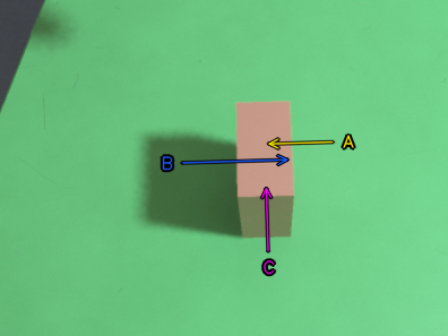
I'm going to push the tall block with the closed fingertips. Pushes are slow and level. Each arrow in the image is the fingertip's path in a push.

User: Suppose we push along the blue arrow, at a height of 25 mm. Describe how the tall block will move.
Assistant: It slides, and turns clockwise by about 60° (seen from above).
